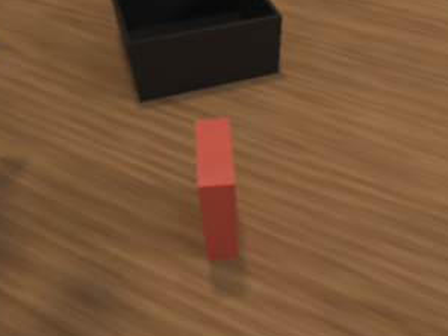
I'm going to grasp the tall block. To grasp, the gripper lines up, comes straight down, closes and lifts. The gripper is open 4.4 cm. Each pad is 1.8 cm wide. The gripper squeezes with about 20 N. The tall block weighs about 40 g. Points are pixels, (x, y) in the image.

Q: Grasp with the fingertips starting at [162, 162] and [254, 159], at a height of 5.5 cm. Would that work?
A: Yes.
